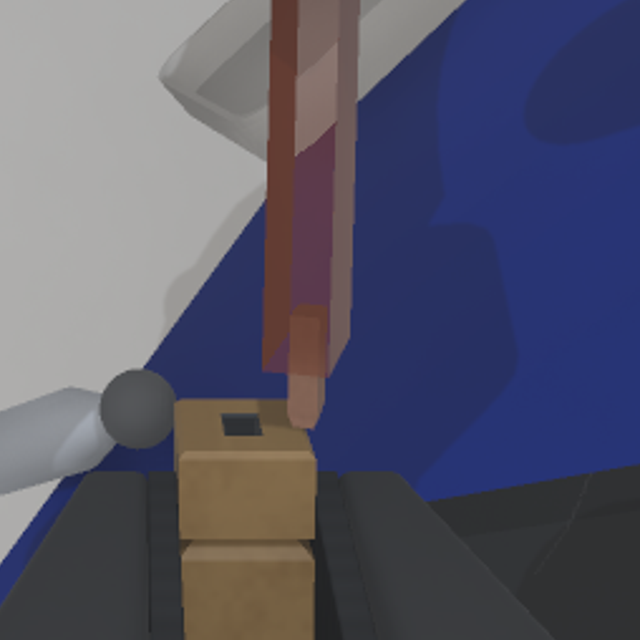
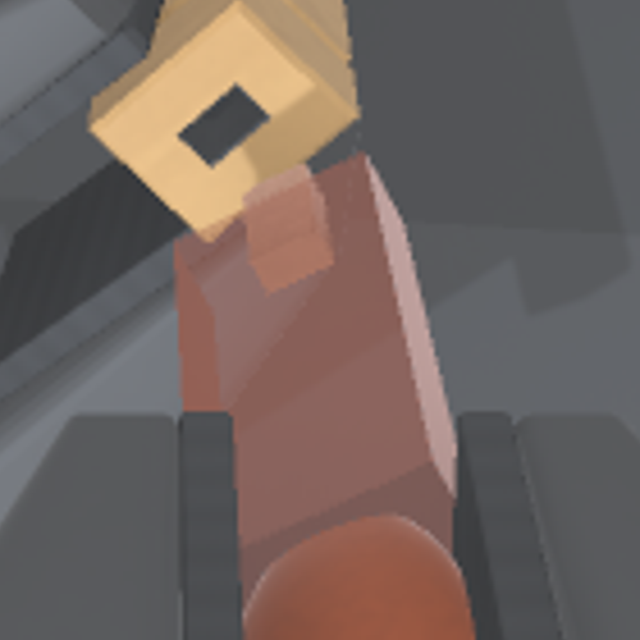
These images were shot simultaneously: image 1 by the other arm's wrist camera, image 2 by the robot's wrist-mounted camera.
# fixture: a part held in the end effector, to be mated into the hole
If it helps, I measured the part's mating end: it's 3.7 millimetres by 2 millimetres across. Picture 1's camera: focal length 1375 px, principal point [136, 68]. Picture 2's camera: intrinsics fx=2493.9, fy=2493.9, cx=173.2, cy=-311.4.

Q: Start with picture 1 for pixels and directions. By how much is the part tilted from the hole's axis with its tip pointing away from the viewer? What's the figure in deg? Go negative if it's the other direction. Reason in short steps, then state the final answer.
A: If it were straight, the part would be seen about 70° from end-on
It's seen about 72° from end-on
Its back end leans 72 - 70 = 2° away from the viewer, so its tip points toward the viewer
Answer: -2
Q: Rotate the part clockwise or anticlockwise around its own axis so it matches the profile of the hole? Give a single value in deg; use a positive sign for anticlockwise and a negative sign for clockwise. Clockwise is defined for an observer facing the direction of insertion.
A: 16
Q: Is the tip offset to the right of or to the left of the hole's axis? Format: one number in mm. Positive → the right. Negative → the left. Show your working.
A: Tip at [306, 422], hole at [241, 424]
Gap along the axis ≈ 0.2 mm
Pushed straight in, it lands at [306, 424]
Its miss has a component of 64.7 px to the right
Scale that way ≈ 14.44 px/mm
Offset = 64.7 / 14.44 = 4.5 mm
Answer: 4.5
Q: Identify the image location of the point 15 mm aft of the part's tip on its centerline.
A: [312, 208]
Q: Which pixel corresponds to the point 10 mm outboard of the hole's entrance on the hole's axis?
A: [242, 284]
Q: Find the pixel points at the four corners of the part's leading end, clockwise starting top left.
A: [298, 415], [319, 417], [313, 429], [292, 426]
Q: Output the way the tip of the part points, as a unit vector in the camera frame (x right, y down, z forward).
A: [-0.02, 1.00, 0.07]
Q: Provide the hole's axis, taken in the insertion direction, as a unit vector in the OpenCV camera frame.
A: [0.00, 0.99, 0.11]
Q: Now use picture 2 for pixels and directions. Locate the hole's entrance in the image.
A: [223, 126]
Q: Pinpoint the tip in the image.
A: [281, 187]
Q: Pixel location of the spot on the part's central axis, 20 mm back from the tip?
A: [312, 398]
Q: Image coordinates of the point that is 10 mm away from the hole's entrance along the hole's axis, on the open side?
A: [225, 220]
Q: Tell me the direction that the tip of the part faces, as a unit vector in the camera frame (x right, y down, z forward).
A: [-0.03, -0.27, 0.96]
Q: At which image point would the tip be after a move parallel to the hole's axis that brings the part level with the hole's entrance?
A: [281, 185]
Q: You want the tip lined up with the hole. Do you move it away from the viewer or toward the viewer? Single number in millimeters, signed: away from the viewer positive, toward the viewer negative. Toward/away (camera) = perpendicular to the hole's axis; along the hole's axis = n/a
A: -3.5
